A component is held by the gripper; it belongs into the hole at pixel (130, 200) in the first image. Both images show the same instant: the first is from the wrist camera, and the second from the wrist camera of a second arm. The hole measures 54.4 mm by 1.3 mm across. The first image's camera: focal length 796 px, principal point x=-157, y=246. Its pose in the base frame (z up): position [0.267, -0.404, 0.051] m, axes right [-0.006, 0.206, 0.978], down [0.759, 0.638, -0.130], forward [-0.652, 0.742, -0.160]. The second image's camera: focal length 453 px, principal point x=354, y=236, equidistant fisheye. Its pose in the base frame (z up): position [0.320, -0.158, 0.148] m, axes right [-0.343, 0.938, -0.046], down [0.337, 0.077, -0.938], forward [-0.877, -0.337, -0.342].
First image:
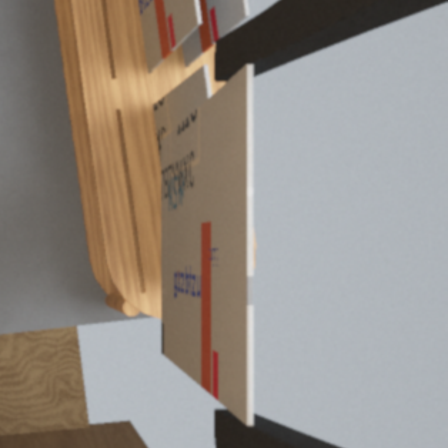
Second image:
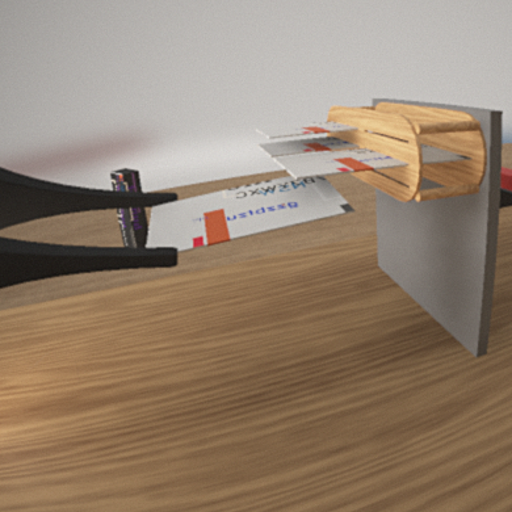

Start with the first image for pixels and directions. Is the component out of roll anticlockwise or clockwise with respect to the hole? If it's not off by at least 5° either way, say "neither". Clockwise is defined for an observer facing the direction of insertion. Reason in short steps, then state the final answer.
Across its tip, its midline runs from x=162, y=146 to x=163, y=347
Matched to the hole, that would run from x=149, y=147 to x=177, y=347
So it's rolled about 7° clockwise
=> Clockwise
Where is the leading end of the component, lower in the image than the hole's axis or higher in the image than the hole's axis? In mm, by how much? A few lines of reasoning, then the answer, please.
Tip at x=163, y=247, hole at x=130, y=200
Gap along the axis ≈ 31.3 mm
Pushed straight in, it lands at x=137, y=247
Its miss has a component of 46.2 px toward the bottom of the picture
Scale that way ≈ 3.41 px/mm
Offset = 46.2 / 3.41 = 13.5 mm
=> Lower, 13.5 mm
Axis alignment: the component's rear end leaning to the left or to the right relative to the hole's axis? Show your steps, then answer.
Tip at x=163, y=247
50 mm back along its center line: x=202, y=246
If it were straight, that would be at x=224, y=247
The difference has a component of 21.8 px to the left
At about 5.51 px/mm, that's 21.8 / 5.51 = 4.0 mm
Its rear end leans asin(4.0 / 50) = 5° that way, so its tip points to the right
=> Left
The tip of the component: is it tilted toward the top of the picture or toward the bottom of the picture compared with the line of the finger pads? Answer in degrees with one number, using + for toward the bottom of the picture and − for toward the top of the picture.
0
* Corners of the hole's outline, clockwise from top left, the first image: x=116, y=112, x=120, y=112, x=145, y=289, x=140, y=289
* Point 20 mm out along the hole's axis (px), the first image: x=145, y=196
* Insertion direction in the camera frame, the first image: [0.16, 0.00, 0.99]
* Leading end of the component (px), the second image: x=334, y=188
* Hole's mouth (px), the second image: x=385, y=175
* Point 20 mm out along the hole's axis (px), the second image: x=348, y=180
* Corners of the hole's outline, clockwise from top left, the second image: x=366, y=166, x=408, y=185, x=408, y=188, x=366, y=168
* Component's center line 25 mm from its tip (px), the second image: x=281, y=200
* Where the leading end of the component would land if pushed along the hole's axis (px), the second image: x=396, y=180
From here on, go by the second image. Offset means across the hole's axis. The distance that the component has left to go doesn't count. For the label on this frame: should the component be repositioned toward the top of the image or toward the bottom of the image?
Top
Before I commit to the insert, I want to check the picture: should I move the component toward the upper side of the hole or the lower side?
Move it toward the upper side in the picture.
